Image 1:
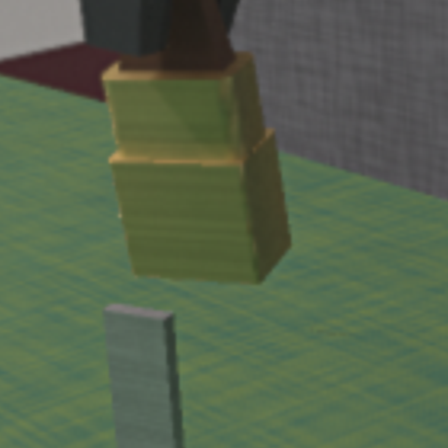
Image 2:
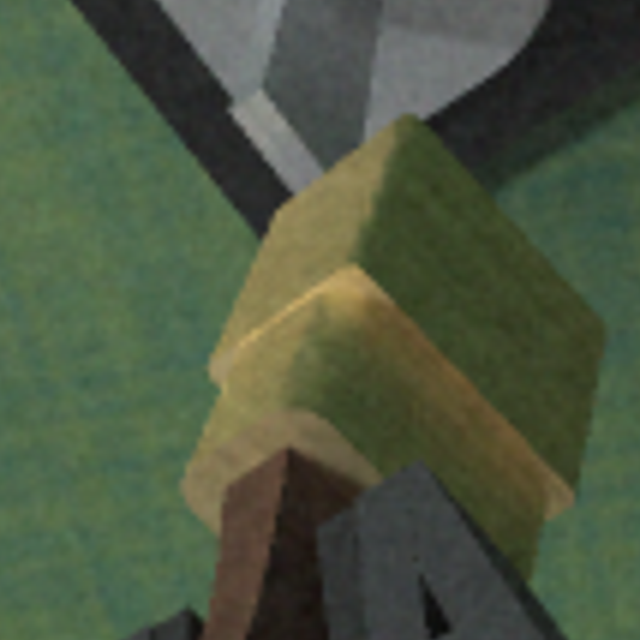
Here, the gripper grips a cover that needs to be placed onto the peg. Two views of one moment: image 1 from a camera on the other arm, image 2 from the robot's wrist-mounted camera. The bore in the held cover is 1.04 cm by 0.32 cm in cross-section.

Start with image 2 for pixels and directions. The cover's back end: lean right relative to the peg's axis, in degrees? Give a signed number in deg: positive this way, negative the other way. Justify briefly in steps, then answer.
Leading end at (441, 271)
10 mm back along its center line: (412, 365)
If it were straight, that would be at (436, 354)
The difference has a component of 22.5 px left
At about 18.12 px/mm, that's 22.5 / 18.12 = 1.2 mm
Its back end leans asin(1.2 / 10) = 7° that way, so its leading end points right
=> -7
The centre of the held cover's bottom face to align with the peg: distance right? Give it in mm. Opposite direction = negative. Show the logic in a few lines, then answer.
Leading end at (441, 271), peg at (292, 161)
Gap along the axis ≈ 6.3 mm
Pushed straight on, it lands at (444, 224)
Its miss has a component of 158.9 px right
Scale that way ≈ 16.29 px/mm
Offset = 158.9 / 16.29 = 9.8 mm
=> -9.8
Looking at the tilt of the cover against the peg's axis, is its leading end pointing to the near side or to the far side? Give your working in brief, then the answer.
If it were straight, the cover would be seen about 27° from end-on
It's seen about 32° from end-on
Its back end leans 32 - 27 = 5° to the far side, so its leading end points to the near side
=> near side
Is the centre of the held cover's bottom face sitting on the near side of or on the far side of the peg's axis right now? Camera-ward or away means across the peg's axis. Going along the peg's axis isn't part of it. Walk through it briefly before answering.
Image 2: leading end at (441, 271), peg at (292, 161)
Image 1: leading end at (212, 261), peg at (137, 311)
Let g be the gap along the axis, d the offset away from image 2's camera, and s the offset to the right in image 2
s ≈ 9.8 mm
In image 2 it looks 4.6 mm out along the axis: 0.41 g + 0.91 d - 0.09 s = 4.6
In image 1 it looks 5.5 mm out along the axis: 0.93 g - 0.35 d + 0.07 s = 5.5
Solving: g = 6.4 mm, d = 3.2 mm
=> far side
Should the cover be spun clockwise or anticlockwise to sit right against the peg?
clockwise
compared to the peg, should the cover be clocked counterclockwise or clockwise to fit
clockwise
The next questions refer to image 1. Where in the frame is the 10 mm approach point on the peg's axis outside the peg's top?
(131, 238)
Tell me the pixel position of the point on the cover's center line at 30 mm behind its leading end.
(174, 44)
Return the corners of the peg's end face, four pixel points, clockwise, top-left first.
(102, 309), (113, 303), (173, 312), (163, 319)
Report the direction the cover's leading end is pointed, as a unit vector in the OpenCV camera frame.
[0.14, 0.79, 0.59]
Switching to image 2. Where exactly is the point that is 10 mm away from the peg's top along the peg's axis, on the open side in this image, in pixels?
(277, 233)
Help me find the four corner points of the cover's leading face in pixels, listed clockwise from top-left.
(270, 213), (411, 105), (614, 330), (468, 420)
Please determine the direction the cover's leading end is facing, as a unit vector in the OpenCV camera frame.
[0.28, -0.66, 0.69]
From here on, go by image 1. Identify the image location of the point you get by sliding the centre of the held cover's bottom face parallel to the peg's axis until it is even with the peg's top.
(215, 306)
